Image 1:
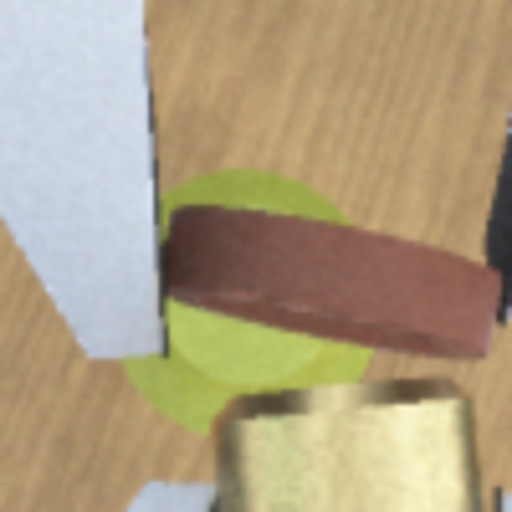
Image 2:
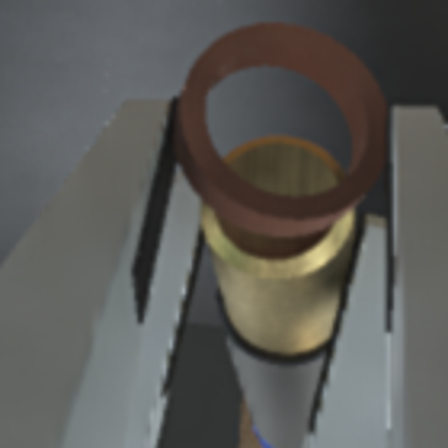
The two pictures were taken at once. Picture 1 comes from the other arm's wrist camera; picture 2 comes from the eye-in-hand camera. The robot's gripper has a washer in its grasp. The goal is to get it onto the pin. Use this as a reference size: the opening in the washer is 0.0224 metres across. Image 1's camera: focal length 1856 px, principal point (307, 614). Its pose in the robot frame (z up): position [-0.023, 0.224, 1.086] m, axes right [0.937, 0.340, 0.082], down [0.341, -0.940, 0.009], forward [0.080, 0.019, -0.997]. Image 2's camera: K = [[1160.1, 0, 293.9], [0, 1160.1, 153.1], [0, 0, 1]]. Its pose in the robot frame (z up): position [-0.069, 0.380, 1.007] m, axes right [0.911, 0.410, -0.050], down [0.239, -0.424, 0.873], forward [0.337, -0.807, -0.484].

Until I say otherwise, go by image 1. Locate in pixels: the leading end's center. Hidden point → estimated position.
(321, 326)
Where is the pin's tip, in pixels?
(339, 386)
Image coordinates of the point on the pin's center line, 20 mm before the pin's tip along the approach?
(316, 139)
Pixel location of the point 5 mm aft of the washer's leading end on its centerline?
(332, 268)
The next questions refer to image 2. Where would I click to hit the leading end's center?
(275, 138)
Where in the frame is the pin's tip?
(276, 200)
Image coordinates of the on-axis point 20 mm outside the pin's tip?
(269, 140)
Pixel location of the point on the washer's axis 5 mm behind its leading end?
(284, 123)
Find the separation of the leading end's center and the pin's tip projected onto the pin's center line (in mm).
5.4
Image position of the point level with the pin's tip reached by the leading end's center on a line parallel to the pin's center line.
(277, 154)
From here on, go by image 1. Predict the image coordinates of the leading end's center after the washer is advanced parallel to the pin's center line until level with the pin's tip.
(327, 389)
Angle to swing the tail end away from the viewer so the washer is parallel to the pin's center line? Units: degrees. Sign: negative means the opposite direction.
-2
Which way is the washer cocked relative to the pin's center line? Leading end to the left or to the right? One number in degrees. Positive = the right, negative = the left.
-17
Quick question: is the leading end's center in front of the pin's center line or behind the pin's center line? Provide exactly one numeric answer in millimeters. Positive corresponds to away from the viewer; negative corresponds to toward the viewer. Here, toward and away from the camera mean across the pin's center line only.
7.0
